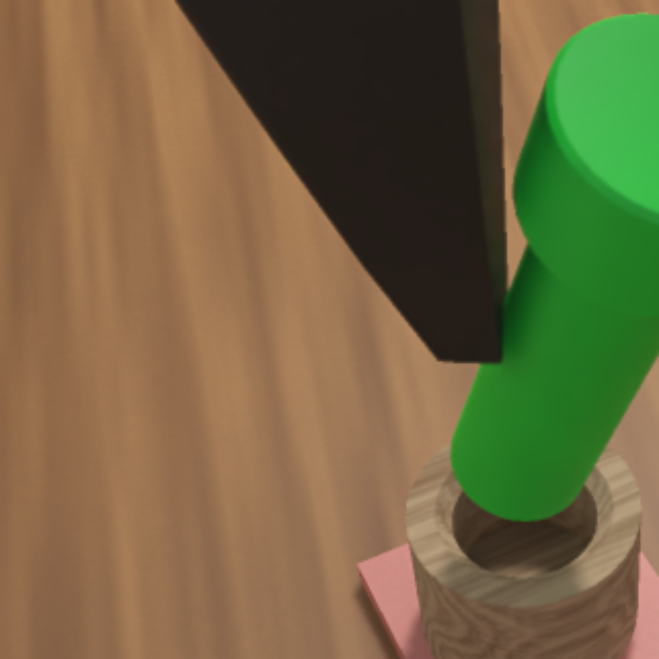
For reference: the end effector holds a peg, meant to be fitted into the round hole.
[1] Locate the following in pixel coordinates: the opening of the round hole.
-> (524, 508)
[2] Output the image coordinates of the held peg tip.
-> (519, 457)
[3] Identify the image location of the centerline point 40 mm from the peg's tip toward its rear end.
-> (641, 203)
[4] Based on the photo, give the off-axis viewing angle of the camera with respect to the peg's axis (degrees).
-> 30 deg
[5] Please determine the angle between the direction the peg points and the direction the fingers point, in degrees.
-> 20 deg
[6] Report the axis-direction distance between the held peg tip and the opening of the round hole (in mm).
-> 9.8 mm
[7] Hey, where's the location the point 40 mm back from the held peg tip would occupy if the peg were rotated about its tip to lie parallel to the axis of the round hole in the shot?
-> (497, 107)
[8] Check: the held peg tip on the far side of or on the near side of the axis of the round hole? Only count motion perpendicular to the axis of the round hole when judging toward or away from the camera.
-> Near side
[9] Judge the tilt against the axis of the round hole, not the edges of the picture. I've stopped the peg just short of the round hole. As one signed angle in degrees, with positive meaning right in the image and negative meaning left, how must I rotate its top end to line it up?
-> -14°
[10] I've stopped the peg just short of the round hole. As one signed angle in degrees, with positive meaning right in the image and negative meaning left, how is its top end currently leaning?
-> 14°
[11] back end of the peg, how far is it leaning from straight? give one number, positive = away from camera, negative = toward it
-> -13°
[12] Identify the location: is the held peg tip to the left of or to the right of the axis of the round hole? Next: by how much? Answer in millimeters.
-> Left, 0.2 mm
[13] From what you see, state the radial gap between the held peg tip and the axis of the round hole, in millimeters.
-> 1.6 mm
